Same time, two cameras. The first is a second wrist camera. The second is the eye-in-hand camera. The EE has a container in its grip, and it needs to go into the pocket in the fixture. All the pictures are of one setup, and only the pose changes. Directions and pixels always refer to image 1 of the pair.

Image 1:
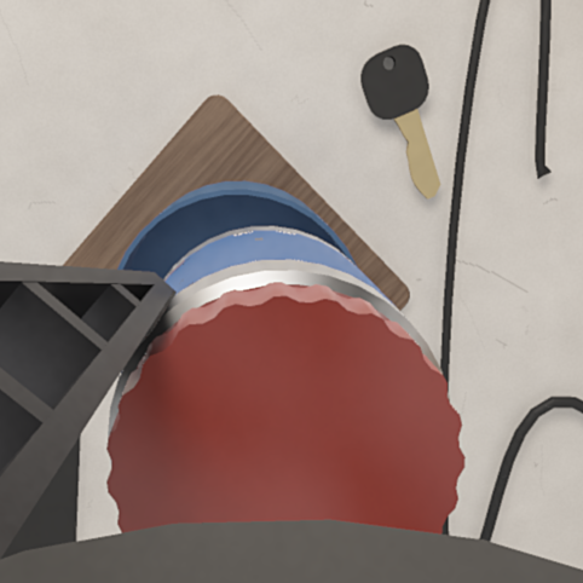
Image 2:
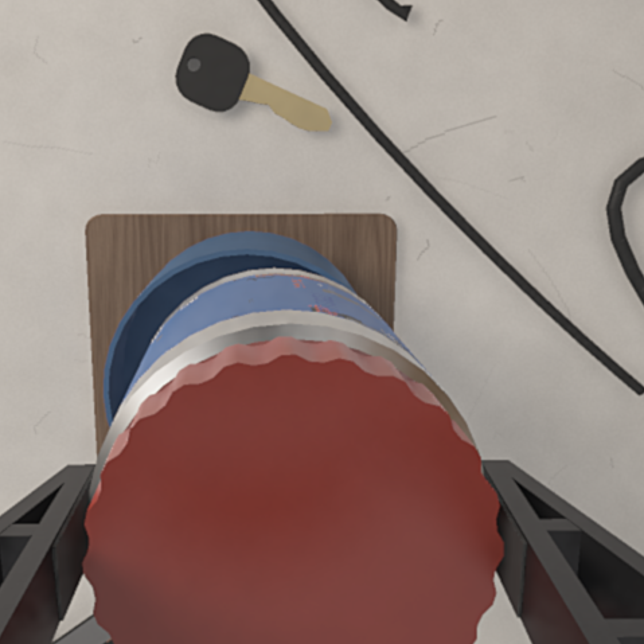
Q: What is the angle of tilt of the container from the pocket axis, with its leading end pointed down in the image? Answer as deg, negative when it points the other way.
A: -0.8
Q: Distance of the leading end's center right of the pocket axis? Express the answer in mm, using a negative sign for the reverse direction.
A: 7
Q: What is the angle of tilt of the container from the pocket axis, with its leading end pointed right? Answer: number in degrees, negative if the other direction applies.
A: -1.2
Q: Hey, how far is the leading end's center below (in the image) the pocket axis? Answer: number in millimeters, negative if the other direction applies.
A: 2
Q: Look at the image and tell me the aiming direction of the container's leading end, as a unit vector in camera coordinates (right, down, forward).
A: [-0.07, -0.37, 0.92]

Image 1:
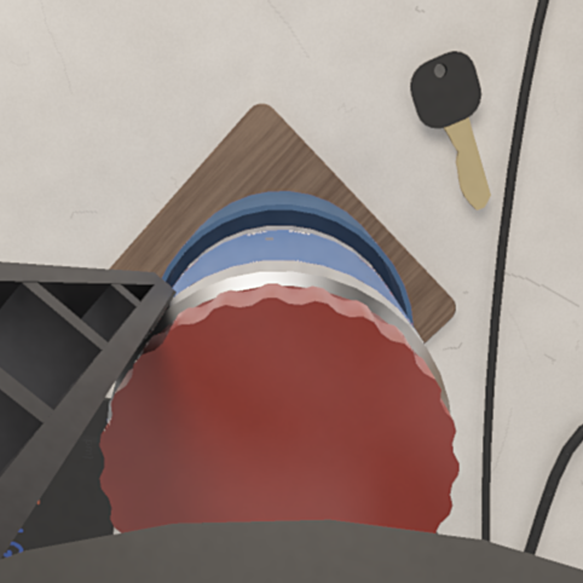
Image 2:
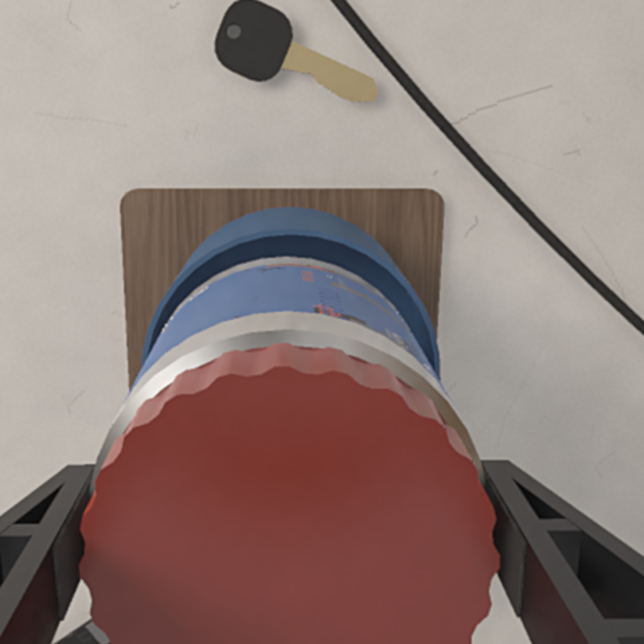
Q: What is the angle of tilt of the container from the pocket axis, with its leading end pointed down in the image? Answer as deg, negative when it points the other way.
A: -0.3
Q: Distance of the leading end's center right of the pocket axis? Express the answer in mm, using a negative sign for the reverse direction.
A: 0
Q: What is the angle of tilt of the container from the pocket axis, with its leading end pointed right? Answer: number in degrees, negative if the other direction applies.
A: -0.1
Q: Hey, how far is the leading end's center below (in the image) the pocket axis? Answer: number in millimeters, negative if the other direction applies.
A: -1
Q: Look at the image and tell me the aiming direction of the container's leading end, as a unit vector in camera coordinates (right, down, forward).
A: [0.00, -0.38, 0.93]

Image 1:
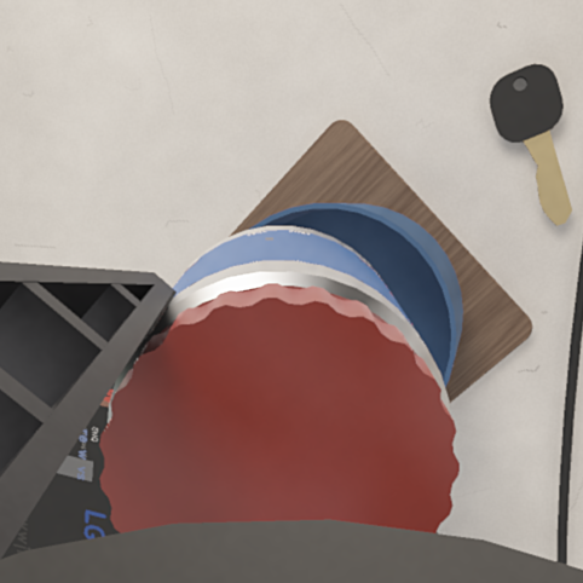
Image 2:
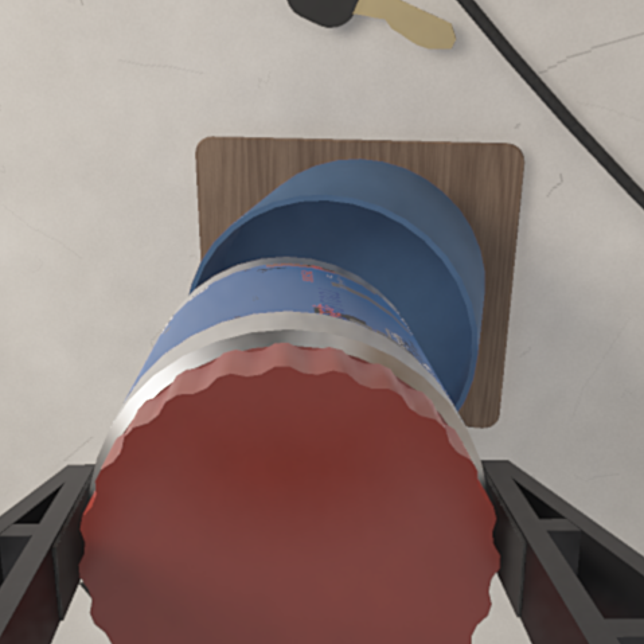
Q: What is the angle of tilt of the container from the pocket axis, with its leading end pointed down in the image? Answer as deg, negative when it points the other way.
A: -5.4
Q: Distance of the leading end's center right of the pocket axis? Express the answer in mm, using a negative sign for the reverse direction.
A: -8
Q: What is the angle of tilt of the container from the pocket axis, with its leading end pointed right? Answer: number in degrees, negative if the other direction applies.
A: -15.0
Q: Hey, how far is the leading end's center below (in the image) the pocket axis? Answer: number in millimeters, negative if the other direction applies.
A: 0
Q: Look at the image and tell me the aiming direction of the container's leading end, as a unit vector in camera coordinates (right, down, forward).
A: [0.00, -0.38, 0.93]

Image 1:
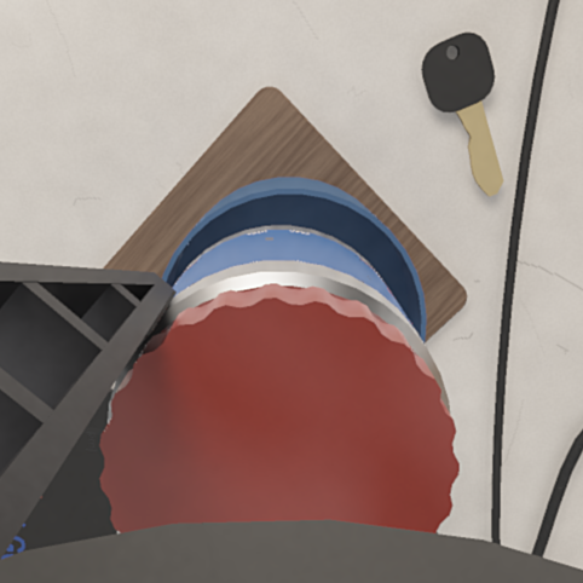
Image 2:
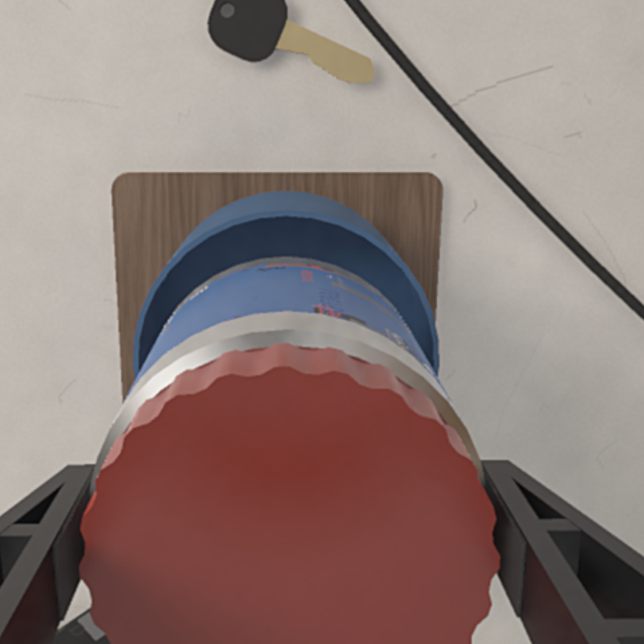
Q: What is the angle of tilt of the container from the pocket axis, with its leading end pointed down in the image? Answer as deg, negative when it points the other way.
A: -0.1
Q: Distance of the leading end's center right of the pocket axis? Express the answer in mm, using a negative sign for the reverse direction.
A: -3
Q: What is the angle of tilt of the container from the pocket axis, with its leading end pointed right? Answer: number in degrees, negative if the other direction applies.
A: 0.0
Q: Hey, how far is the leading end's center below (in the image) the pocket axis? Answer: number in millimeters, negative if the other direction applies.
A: 3
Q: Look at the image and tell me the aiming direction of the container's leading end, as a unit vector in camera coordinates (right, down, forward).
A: [0.00, -0.38, 0.92]

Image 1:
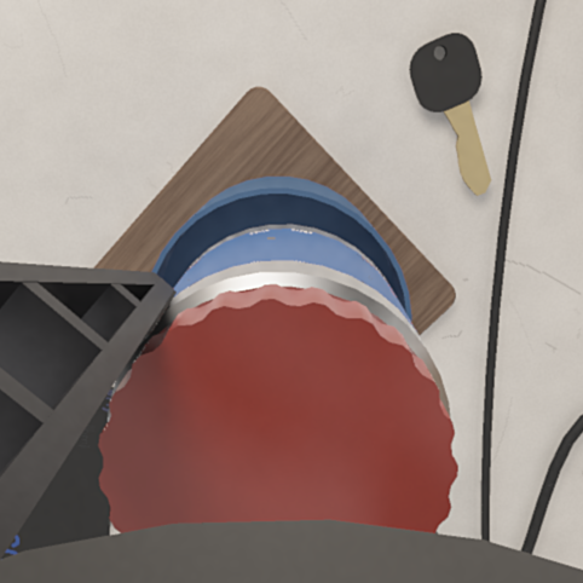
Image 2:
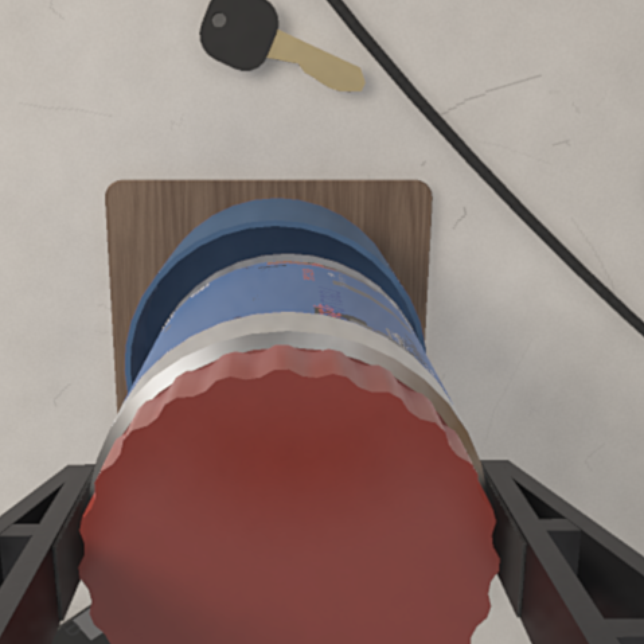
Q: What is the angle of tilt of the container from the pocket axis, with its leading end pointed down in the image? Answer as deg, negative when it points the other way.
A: -0.2
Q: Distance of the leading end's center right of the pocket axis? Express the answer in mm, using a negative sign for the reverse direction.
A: 2
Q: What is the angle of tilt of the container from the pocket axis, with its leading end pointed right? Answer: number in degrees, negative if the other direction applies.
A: 0.4
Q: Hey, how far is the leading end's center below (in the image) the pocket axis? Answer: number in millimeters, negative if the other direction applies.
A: 2
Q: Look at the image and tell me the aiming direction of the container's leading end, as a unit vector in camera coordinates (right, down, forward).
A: [0.01, -0.39, 0.92]
